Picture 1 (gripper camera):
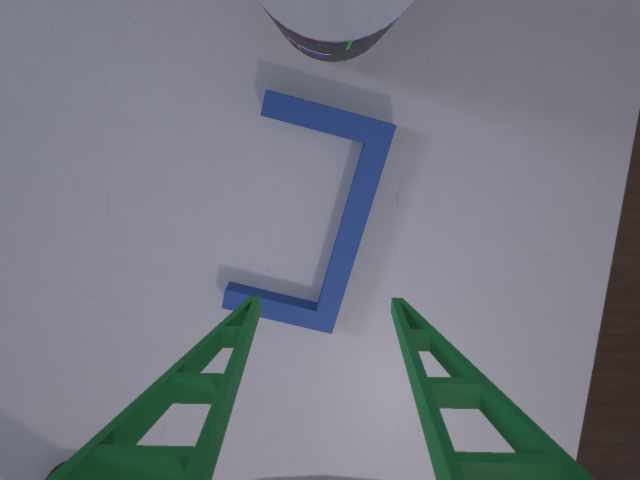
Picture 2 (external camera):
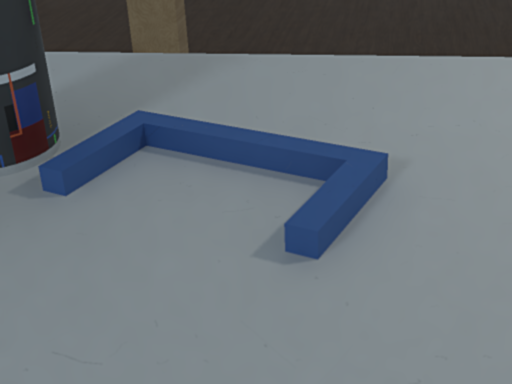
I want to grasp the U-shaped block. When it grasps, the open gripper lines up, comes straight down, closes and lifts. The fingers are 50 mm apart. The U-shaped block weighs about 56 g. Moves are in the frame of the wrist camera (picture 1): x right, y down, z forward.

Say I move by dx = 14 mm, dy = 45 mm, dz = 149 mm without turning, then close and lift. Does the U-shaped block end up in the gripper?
No.

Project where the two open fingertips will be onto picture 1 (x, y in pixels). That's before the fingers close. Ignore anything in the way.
(308, 332) and (375, 333)

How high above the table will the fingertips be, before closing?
11 mm

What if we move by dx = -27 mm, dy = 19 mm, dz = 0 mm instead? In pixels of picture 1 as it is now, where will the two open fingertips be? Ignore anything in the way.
(191, 351) and (320, 353)

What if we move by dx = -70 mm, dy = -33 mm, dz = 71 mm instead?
(154, 224) and (243, 225)

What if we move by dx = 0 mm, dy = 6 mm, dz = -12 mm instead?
(256, 323) and (396, 325)

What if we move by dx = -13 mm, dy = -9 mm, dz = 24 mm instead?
(239, 274) and (352, 276)

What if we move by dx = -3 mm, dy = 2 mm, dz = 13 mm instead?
(259, 302) and (378, 304)

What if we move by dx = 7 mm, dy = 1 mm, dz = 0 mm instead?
(280, 304) and (410, 306)

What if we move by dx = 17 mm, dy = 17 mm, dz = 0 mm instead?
(305, 345) and (435, 347)
